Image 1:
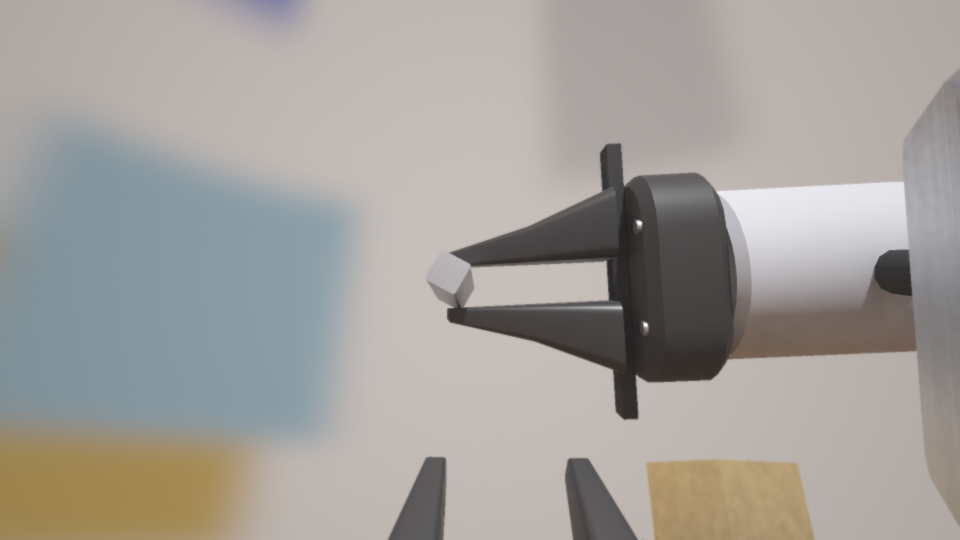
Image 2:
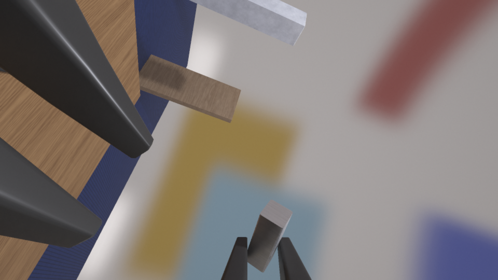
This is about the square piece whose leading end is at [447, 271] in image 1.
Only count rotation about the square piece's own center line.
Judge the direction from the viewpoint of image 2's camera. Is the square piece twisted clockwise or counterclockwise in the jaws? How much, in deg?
clockwise, 31 deg
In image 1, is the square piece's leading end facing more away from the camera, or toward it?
toward
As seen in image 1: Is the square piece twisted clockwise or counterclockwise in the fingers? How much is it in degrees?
clockwise, 31 deg
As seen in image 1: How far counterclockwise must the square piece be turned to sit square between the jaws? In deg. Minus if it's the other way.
31
